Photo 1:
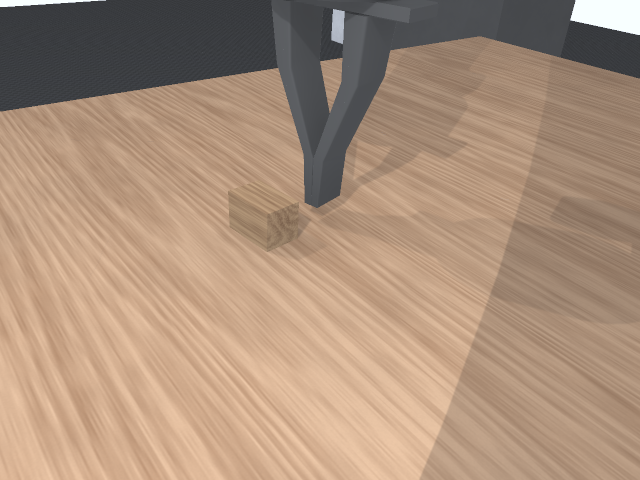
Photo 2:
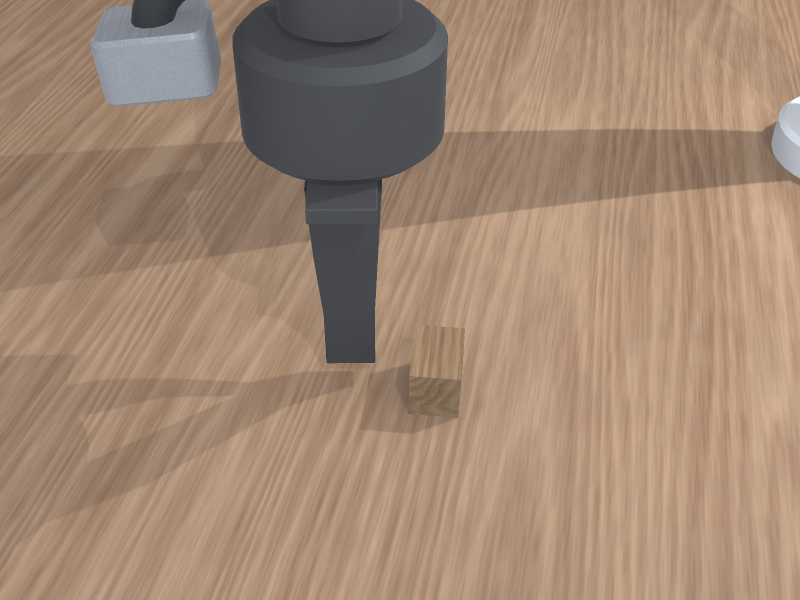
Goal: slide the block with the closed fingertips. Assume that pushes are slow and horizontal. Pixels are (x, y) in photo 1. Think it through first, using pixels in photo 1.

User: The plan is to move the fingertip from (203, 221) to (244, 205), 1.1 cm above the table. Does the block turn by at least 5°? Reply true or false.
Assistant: Center of mass: (263, 214)
Looking along the push, its line passes 1.3 cm left of the center of mass.
Pushing on the left turns it clockwise.
Answer: true
